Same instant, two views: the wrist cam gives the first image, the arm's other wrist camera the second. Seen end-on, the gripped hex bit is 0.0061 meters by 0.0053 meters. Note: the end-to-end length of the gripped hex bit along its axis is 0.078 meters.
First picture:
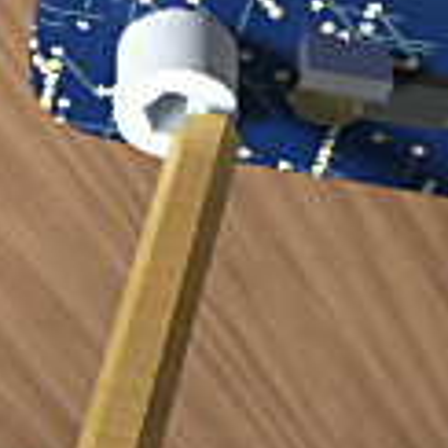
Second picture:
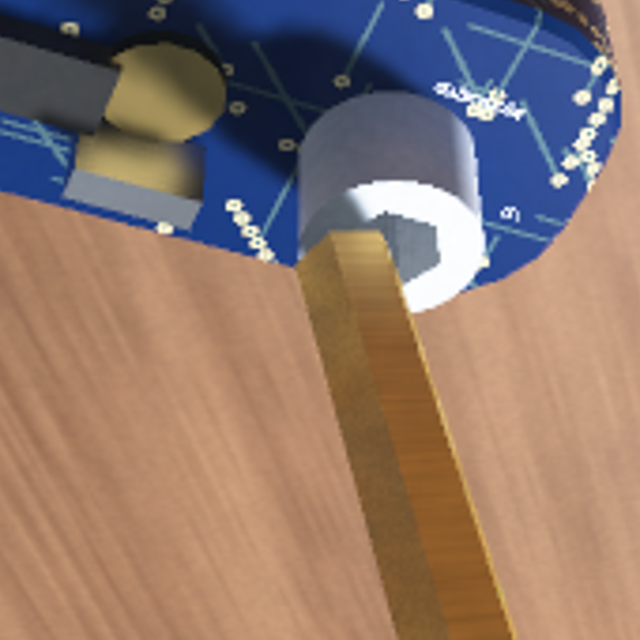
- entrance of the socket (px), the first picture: (176, 114)
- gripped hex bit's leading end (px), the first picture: (209, 131)
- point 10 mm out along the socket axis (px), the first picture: (175, 195)
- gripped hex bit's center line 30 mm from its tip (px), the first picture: (134, 395)
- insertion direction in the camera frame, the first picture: [0.13, -0.66, 0.74]
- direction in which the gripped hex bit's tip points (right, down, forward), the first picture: [0.33, -0.65, 0.69]
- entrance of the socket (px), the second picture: (391, 250)
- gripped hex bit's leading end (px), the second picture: (344, 260)
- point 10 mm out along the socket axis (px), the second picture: (397, 372)
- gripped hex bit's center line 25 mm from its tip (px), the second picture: (449, 610)
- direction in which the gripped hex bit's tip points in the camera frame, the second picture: [-0.32, -0.63, 0.71]
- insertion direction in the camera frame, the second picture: [-0.13, -0.62, 0.77]
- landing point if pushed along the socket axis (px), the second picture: (343, 240)
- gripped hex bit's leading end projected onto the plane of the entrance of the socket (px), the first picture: (209, 118)
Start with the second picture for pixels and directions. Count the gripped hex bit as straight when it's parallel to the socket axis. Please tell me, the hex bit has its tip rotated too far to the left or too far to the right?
Too far to the left.
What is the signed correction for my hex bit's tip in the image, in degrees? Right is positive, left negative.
11°
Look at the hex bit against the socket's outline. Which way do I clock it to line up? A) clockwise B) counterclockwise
A
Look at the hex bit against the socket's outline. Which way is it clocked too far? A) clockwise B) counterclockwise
B
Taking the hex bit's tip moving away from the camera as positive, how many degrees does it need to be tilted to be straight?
2°
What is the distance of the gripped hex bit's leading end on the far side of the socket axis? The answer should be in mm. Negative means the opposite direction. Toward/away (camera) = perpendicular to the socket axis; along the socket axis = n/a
-1.0
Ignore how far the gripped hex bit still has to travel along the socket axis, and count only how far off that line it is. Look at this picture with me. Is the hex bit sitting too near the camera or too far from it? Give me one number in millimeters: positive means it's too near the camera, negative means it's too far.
+1.0 mm
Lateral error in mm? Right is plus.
-2.8 mm
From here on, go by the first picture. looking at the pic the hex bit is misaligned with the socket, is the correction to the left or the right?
to the left
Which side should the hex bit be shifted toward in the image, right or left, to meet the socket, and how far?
Left, 3.0 mm
